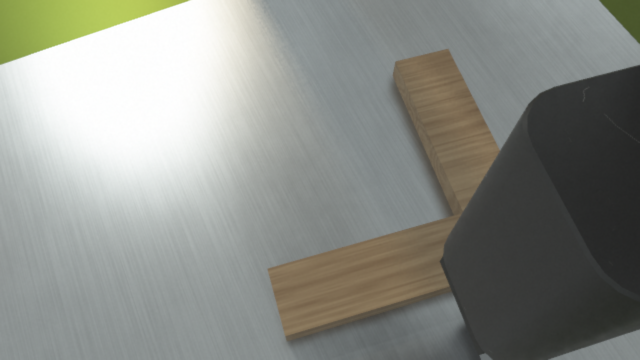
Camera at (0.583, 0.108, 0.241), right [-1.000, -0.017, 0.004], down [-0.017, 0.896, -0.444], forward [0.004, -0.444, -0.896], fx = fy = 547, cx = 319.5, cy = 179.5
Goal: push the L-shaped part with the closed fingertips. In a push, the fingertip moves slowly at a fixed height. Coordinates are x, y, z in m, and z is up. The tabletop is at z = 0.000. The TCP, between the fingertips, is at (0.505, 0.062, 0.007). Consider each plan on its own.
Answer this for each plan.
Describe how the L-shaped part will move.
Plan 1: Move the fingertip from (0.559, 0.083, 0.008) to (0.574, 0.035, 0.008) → It slides, and turns clockwise by about 15° (seen from above).
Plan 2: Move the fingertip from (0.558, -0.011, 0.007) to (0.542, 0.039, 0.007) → It slides, and turns counterclockwise by about 5° (seen from above).
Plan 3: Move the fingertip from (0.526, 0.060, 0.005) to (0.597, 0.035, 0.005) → It slides, and turns clockwise by about 25° (seen from above).
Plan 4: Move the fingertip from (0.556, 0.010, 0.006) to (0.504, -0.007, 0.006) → It slides along with almost no turn.
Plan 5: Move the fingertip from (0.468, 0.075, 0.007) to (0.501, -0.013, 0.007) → It slides, and turns counterclockwise by about 30° (seen from above).
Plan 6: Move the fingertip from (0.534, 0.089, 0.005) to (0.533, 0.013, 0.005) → It slides along with almost no turn.
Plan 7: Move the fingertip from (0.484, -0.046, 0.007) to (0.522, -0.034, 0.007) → It slides, and turns counterclockwise by about 15° (seen from above).
